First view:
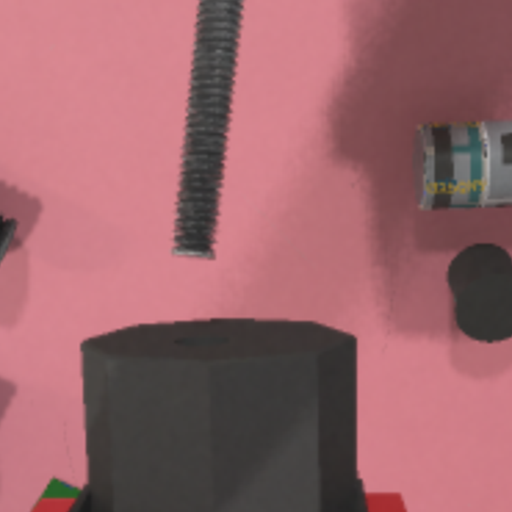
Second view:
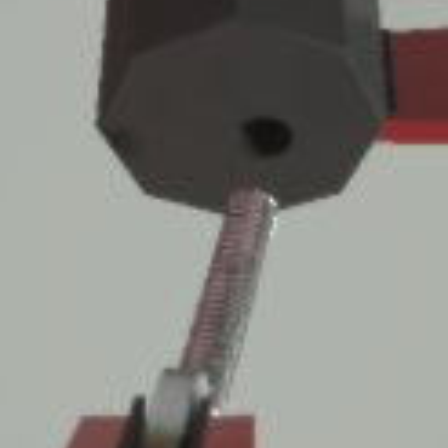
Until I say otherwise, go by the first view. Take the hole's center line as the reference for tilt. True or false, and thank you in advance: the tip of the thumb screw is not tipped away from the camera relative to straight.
True
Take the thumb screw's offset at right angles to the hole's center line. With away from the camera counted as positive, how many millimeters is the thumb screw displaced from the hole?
1.3 mm
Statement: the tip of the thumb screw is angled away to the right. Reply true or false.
false
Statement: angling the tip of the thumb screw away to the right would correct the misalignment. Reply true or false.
true
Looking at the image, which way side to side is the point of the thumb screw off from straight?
Left
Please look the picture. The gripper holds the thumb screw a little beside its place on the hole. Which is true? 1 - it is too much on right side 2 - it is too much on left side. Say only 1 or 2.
2
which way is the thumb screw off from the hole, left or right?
left
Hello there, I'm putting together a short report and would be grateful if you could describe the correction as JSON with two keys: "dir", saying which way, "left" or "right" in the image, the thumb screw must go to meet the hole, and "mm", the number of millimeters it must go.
{"dir": "right", "mm": 0.9}
